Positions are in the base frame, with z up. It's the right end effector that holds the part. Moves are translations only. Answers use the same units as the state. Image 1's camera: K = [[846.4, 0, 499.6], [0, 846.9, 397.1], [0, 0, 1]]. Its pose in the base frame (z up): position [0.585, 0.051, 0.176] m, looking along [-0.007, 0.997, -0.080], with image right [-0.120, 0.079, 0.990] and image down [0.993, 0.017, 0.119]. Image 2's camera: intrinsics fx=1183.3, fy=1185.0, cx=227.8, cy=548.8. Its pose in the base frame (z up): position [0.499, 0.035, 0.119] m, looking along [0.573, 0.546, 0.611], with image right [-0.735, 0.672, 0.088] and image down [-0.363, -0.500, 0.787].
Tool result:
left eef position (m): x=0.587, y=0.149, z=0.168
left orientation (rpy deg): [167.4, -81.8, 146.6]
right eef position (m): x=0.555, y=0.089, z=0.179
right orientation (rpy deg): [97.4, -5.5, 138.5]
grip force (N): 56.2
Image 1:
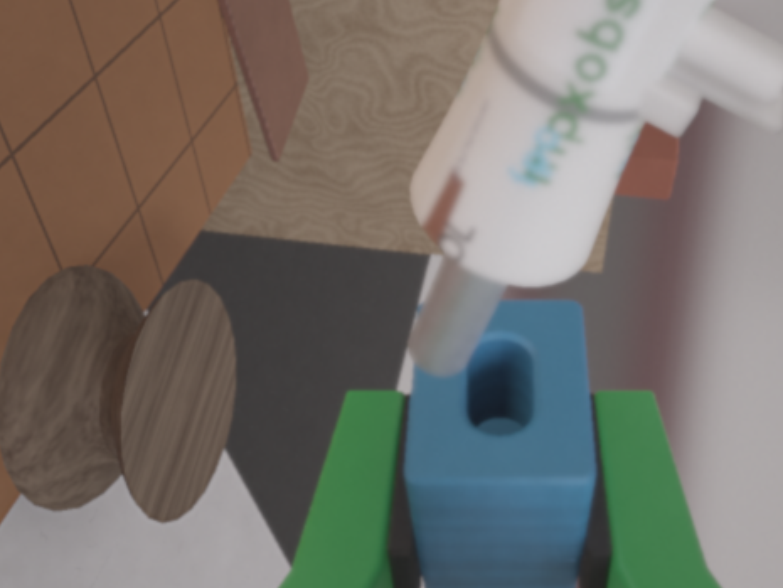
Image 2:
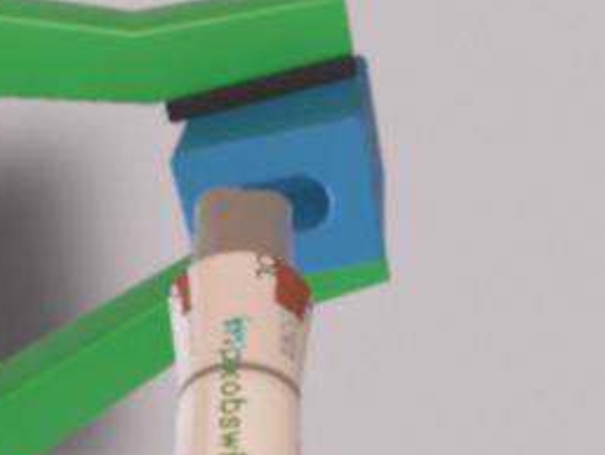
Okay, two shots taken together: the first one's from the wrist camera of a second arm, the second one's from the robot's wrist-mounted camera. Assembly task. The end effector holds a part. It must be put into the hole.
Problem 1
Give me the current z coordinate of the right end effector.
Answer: 0.179
